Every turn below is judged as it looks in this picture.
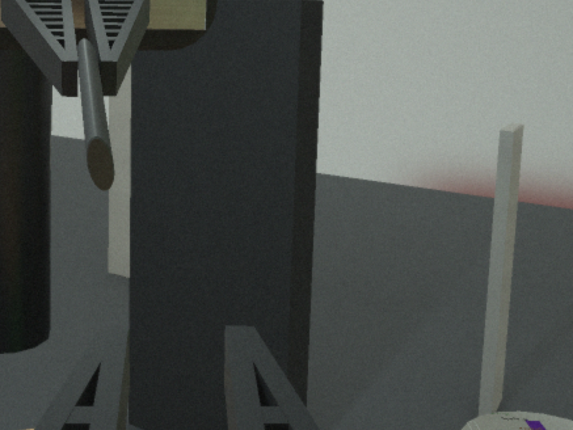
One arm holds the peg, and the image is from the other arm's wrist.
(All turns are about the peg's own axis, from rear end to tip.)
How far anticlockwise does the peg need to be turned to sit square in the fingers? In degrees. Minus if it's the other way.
-11.4
